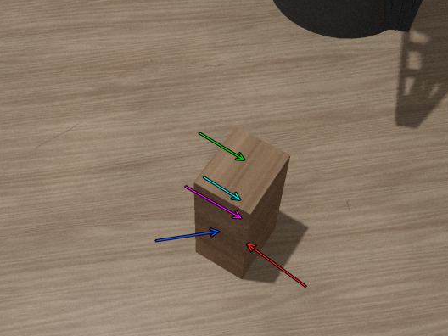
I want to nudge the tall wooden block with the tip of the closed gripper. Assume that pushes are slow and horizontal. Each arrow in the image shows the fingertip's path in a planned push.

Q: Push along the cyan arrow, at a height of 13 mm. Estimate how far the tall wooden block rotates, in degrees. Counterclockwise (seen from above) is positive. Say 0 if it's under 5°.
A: -21
